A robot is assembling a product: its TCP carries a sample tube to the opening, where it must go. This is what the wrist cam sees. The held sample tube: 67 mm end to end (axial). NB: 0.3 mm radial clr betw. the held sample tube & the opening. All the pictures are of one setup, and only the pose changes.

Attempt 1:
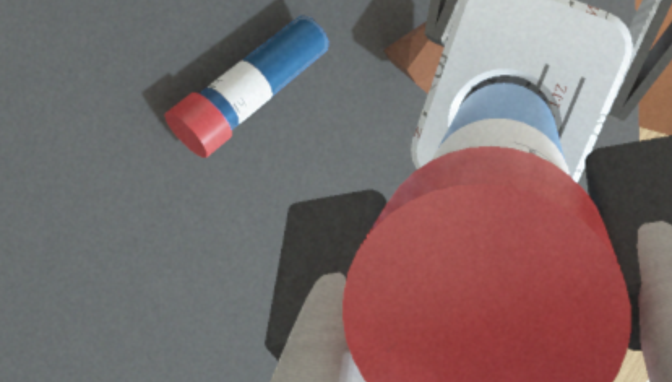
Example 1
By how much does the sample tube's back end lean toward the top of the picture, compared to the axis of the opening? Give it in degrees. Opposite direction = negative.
0
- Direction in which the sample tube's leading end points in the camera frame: [0.12, -0.27, 0.95]

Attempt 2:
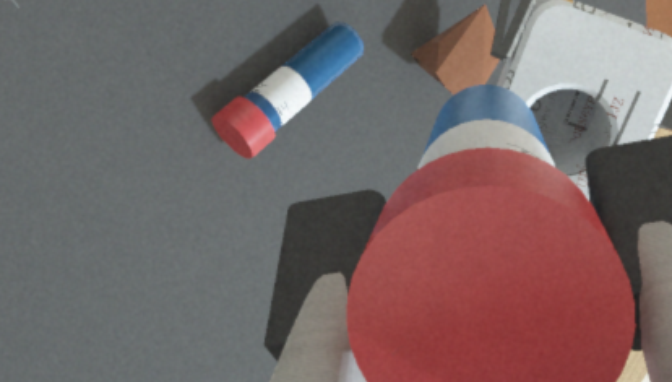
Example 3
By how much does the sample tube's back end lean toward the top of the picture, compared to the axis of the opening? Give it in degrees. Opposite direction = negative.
0
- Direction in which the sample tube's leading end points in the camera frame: [0.07, -0.27, 0.96]

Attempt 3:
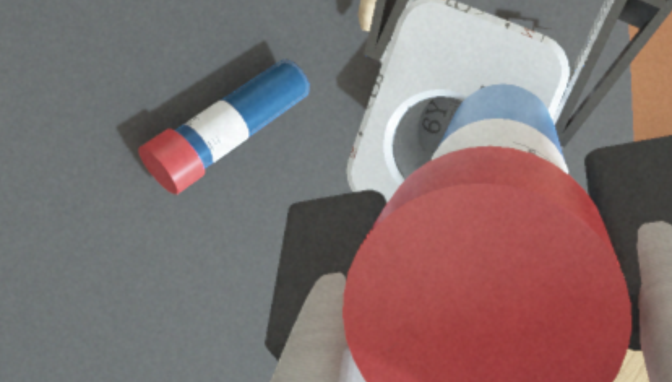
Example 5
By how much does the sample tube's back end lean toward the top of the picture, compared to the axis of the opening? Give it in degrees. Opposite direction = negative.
-6
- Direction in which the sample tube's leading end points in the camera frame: [0.12, -0.27, 0.96]

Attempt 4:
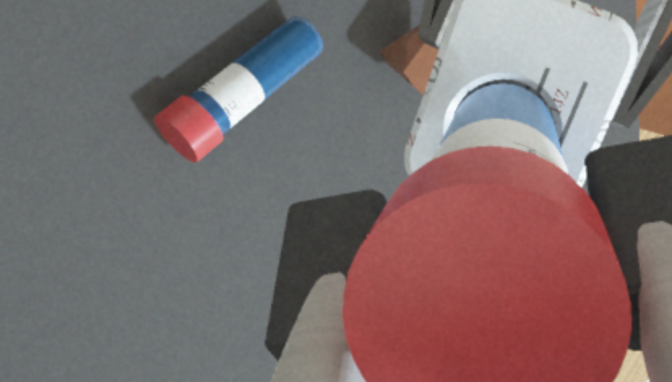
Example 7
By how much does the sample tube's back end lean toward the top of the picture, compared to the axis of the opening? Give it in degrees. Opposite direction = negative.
0
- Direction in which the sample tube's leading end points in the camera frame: [0.12, -0.27, 0.96]

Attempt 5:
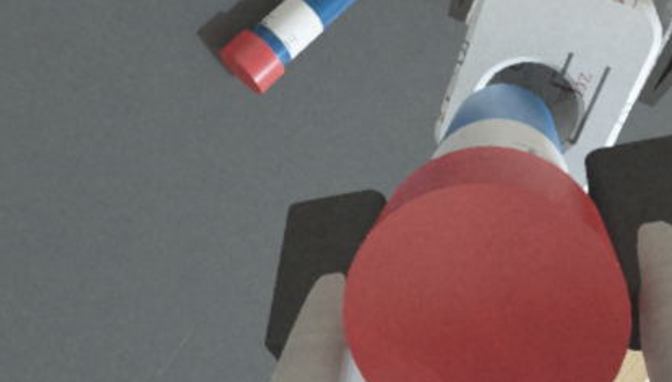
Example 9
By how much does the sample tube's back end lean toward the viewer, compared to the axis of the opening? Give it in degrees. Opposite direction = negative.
11
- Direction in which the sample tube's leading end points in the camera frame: [0.12, -0.27, 0.96]

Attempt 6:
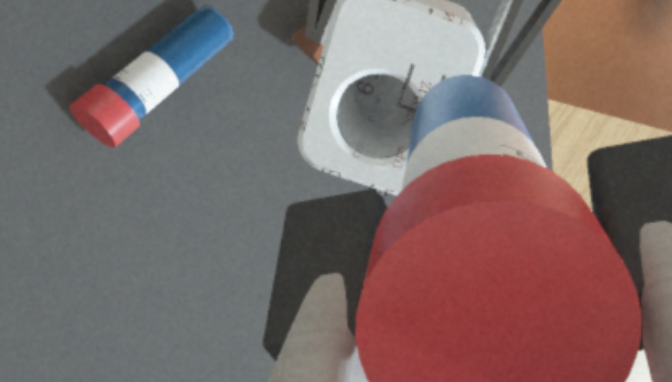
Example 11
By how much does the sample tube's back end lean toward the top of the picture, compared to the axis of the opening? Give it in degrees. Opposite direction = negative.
0
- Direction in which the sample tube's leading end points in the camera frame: [0.01, -0.31, 0.95]

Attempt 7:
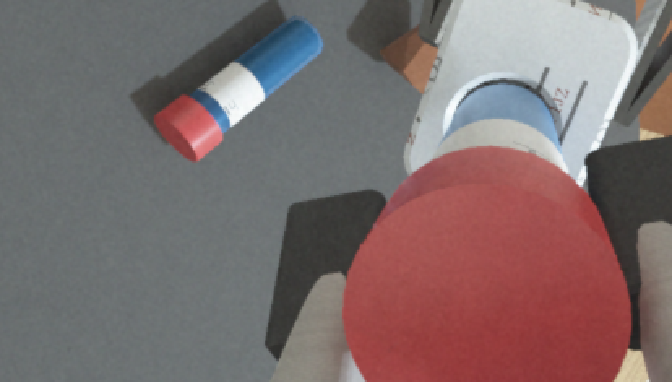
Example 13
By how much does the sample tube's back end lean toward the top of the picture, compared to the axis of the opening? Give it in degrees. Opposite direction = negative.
0
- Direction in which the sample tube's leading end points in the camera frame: [0.12, -0.27, 0.96]

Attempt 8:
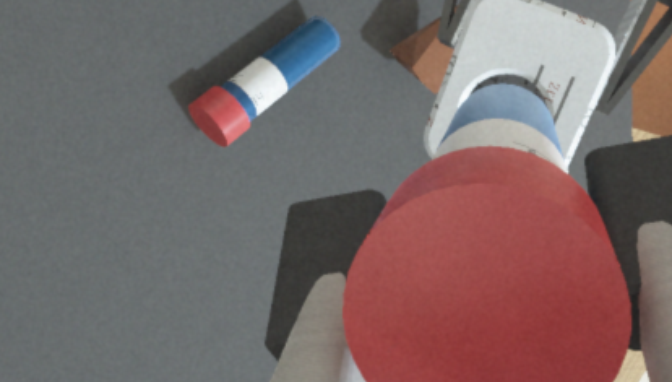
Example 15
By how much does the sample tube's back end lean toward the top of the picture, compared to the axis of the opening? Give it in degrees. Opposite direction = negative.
0
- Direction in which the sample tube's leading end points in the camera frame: [0.12, -0.27, 0.96]
